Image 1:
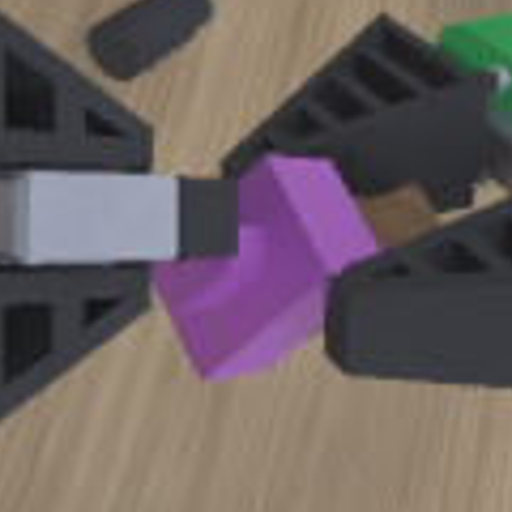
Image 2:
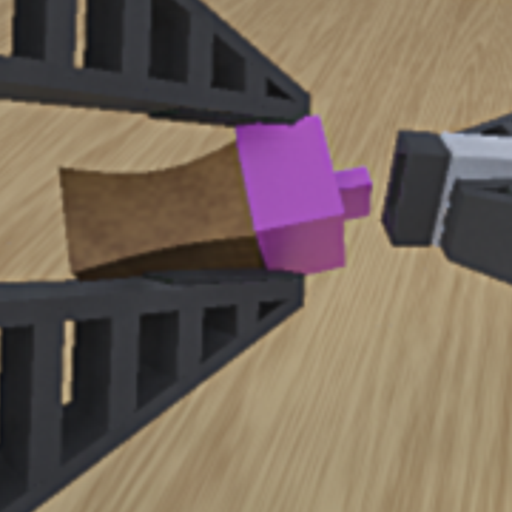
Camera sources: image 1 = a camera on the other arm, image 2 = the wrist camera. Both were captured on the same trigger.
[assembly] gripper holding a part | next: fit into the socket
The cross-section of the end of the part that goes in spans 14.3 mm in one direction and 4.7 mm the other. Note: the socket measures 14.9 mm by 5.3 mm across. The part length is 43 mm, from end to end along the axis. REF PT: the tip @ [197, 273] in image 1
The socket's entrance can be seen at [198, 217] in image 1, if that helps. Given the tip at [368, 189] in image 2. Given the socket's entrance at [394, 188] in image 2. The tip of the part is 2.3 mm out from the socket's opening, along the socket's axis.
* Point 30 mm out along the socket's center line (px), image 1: [394, 218]
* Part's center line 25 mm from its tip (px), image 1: [326, 265]
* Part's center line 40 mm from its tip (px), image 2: [108, 239]
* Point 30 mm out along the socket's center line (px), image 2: [193, 180]
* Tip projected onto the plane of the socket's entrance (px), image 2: [381, 189]
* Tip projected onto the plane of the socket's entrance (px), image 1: [180, 273]

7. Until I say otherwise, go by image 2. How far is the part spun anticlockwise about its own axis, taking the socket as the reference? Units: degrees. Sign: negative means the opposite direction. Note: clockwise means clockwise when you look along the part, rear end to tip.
-35

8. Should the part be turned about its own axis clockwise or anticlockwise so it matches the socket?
Anticlockwise

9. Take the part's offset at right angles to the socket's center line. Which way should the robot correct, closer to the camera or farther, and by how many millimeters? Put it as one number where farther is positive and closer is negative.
-7.9 mm

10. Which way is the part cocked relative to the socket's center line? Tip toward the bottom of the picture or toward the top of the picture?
Up

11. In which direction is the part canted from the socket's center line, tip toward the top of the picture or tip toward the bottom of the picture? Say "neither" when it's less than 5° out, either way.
Up

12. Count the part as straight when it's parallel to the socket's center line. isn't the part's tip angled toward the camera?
yes

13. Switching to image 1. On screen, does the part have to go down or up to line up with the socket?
Up

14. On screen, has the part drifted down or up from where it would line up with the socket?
Down

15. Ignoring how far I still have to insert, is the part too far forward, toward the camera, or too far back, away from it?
It's too far back.

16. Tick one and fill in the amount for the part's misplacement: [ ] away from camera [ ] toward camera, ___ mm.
Away from camera, 4.3 mm
